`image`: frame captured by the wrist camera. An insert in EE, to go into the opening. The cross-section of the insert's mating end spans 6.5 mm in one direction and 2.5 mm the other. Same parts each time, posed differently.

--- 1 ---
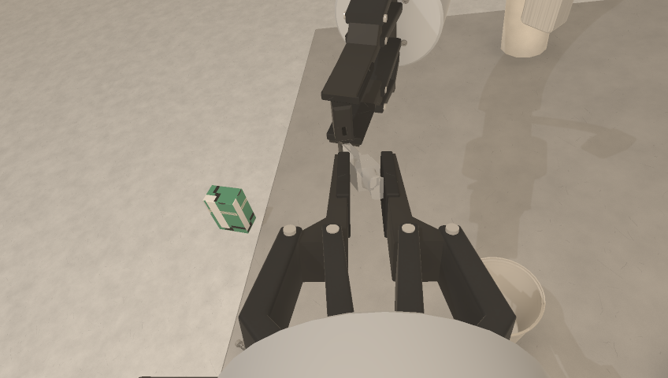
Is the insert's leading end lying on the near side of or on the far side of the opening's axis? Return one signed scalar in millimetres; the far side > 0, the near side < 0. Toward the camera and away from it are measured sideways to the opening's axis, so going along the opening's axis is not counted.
-3.7
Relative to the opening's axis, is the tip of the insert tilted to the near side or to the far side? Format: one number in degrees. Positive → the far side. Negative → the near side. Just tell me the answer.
24
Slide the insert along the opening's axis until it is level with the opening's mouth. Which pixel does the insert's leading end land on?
(336, 128)
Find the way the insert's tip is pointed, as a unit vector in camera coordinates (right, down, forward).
[-0.24, -0.35, 0.91]

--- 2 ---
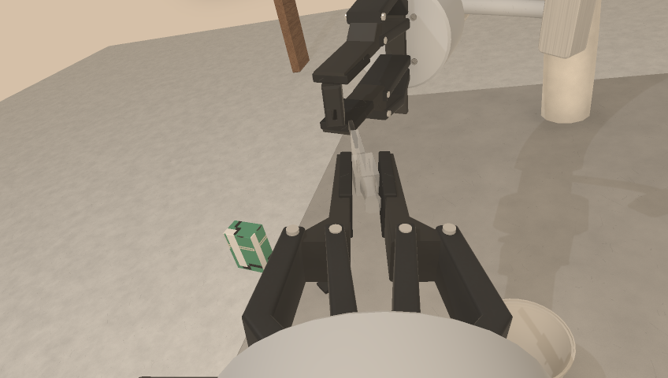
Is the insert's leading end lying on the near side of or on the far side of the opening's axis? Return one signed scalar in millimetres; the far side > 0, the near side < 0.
-3.8
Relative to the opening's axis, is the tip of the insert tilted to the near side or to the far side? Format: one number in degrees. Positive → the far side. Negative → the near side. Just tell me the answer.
-6
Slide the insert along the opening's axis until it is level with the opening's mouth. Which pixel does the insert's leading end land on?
(350, 109)
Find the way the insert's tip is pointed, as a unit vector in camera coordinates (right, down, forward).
[-0.12, -0.64, 0.76]

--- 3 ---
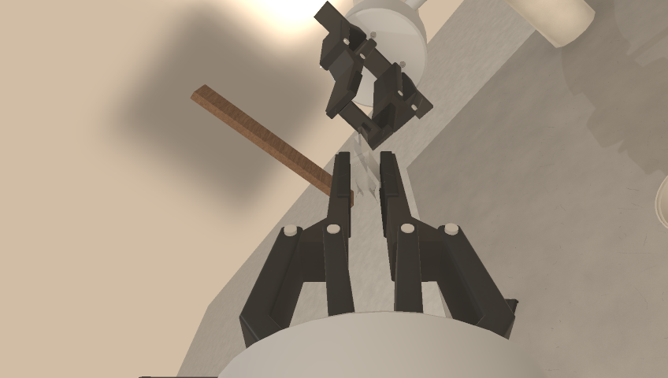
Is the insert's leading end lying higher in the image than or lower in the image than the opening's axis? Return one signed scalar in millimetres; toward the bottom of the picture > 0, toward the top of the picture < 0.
-0.7
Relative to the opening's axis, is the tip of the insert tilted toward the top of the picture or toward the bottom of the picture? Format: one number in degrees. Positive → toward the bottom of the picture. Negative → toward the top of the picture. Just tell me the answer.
-19
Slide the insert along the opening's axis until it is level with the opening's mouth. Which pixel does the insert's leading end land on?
(356, 126)
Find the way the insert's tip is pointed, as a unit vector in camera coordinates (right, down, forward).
[0.03, -0.56, 0.83]

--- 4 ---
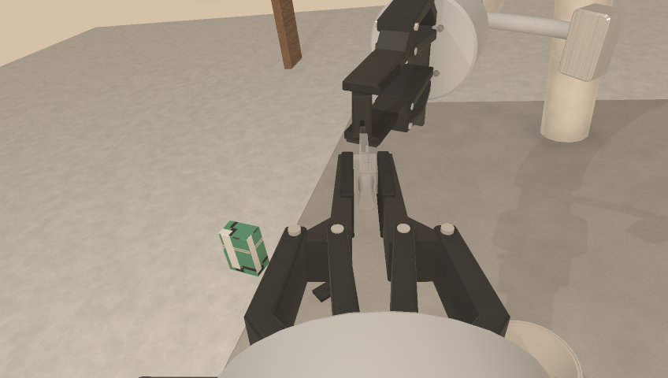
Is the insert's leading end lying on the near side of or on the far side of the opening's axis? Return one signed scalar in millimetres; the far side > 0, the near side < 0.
0.0
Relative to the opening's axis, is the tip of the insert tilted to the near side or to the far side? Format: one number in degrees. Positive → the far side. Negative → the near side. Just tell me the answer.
0
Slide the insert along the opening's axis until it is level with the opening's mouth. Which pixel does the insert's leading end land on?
(362, 125)
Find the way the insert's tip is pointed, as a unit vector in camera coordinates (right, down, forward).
[0.03, -0.56, 0.83]

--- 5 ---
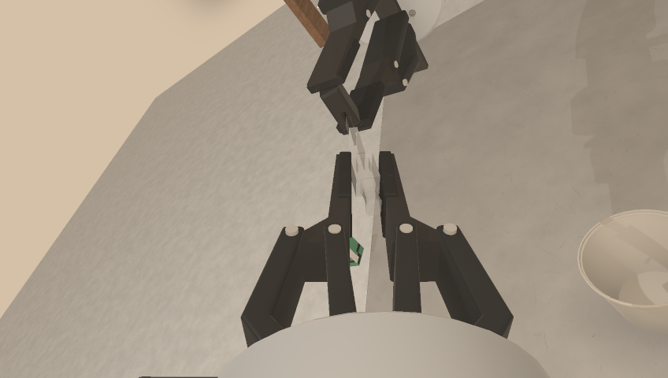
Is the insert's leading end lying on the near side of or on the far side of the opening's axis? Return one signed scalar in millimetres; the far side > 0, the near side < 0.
-1.5
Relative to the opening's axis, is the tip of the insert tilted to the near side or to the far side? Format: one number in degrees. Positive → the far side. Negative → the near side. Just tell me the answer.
-6
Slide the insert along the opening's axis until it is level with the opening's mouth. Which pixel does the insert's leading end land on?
(346, 114)
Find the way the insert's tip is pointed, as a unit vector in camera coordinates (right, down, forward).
[-0.15, -0.69, 0.71]

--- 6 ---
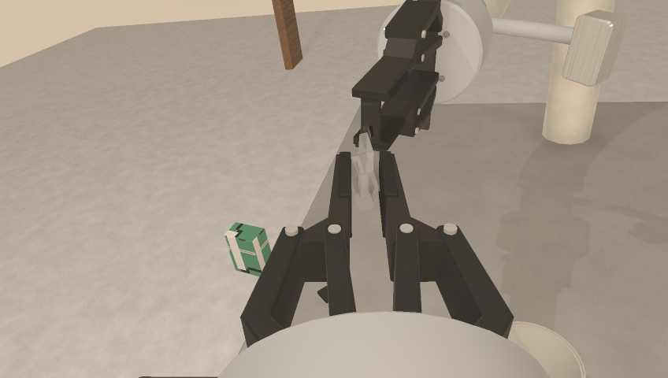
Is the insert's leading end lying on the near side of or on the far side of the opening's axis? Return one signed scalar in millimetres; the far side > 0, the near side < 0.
-6.4
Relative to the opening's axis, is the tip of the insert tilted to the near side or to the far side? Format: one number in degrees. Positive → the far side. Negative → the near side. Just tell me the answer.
-1
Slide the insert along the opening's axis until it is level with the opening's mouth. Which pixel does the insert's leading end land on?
(366, 122)
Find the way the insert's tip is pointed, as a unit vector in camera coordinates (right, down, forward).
[0.08, -0.57, 0.82]

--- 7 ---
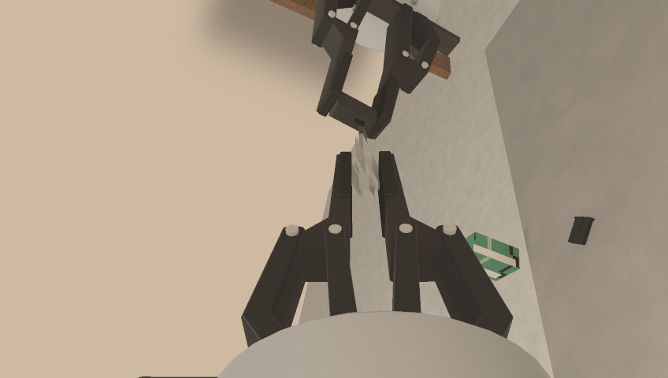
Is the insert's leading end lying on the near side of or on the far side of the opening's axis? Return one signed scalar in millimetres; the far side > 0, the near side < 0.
0.9
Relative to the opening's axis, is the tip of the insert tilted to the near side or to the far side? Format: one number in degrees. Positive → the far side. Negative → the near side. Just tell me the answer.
-2
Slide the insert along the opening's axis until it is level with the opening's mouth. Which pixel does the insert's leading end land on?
(363, 123)
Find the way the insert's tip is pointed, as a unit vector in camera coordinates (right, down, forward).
[0.03, -0.56, 0.83]
